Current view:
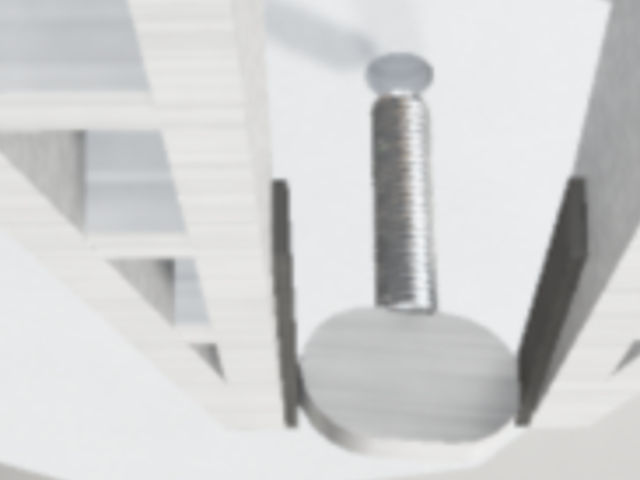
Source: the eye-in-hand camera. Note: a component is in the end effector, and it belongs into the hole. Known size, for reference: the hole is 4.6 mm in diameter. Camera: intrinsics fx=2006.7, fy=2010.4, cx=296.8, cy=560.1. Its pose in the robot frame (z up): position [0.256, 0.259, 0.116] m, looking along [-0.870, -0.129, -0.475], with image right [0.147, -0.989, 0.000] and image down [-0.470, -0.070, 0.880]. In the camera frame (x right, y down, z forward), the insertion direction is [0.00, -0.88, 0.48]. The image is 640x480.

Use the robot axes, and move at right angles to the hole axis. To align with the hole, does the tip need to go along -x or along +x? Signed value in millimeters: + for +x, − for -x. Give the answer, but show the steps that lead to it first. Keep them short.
Move right ≈ 0.0 mm, along [0.21, -0.98, 0.00]
Move farther from the camera ≈ 0.1 mm, along [-0.98, -0.21, 0.00]
x: 0.0 × 0.21 + 0.1 × -0.98 = -0.1 mm
=> -0.1
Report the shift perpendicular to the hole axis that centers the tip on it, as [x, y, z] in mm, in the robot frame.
[-0.1, 0.0, 0.0]
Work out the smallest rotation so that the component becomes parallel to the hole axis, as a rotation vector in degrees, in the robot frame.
[0, 0, 0]
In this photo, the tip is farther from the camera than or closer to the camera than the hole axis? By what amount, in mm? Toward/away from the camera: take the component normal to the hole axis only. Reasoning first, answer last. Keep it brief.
Tip at [400, 108], hole at [399, 76]
Gap along the axis ≈ 2.8 mm
Pushed straight in, it lands at [399, 75]
Its miss has a component of 1.2 px closer to the camera
Scale that way ≈ 10.57 px/mm
Offset = 1.2 / 10.57 = 0.1 mm
=> Closer, 0.1 mm
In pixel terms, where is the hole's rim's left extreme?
[364, 77]
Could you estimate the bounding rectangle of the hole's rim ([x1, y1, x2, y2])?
[364, 51, 434, 100]
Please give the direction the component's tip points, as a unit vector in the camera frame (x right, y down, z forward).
[0.00, -0.88, 0.48]
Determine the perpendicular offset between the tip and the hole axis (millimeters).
0.1 mm
